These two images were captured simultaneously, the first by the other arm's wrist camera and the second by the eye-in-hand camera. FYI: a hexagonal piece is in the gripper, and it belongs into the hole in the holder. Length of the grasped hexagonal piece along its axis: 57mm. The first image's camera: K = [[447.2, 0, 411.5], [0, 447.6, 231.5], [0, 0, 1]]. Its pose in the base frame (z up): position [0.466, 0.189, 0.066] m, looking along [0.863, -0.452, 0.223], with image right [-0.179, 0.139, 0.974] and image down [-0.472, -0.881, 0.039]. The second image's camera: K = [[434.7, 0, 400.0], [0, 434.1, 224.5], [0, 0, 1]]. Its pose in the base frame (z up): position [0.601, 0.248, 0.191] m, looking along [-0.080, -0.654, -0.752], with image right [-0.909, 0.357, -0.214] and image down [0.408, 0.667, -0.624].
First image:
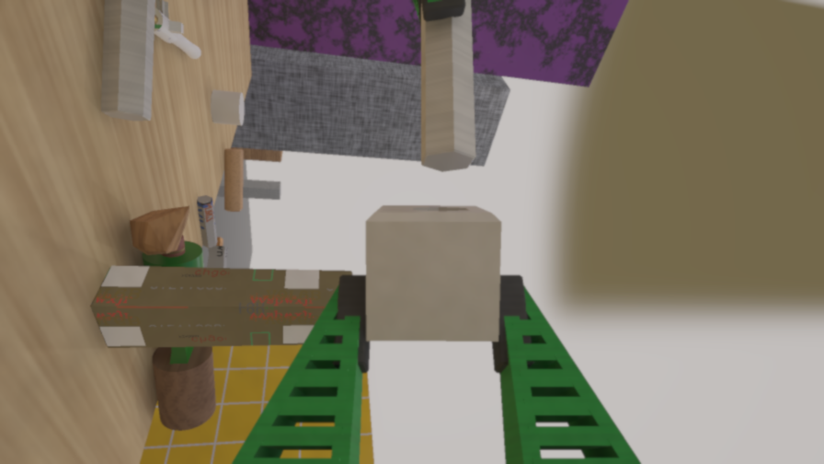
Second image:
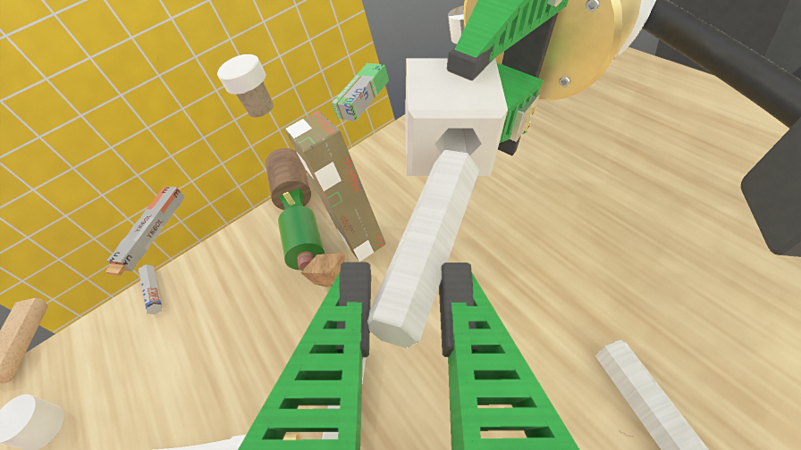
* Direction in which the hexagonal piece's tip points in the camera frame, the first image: [0.00, 0.97, -0.24]
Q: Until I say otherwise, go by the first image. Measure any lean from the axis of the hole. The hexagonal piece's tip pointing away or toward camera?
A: toward
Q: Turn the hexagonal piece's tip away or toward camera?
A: away
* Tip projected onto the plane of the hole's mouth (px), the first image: x=447, y=208
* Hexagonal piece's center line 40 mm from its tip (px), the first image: x=445, y=22
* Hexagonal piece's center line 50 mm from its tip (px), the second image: x=401, y=306
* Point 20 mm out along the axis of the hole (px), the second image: x=464, y=190
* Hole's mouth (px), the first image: x=440, y=209
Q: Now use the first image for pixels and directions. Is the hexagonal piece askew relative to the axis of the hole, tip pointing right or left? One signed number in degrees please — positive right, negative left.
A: 1.3
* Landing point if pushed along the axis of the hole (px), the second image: x=453, y=139
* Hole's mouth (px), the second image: x=458, y=143
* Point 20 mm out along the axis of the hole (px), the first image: x=441, y=125
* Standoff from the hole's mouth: 0.0114 m
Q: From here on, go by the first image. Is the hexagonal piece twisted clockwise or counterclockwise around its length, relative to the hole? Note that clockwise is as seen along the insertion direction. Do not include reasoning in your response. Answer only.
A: Counterclockwise
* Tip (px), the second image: x=456, y=165
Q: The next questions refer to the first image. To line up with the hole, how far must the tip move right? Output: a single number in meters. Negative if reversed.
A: -0.0017
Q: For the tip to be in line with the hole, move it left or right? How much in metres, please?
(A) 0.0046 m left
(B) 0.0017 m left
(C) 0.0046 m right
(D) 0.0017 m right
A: B
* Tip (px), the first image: x=447, y=162
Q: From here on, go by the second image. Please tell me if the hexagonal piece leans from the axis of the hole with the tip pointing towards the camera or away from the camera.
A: Away
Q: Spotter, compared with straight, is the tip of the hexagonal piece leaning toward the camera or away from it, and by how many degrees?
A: Away from the camera, 4.3°
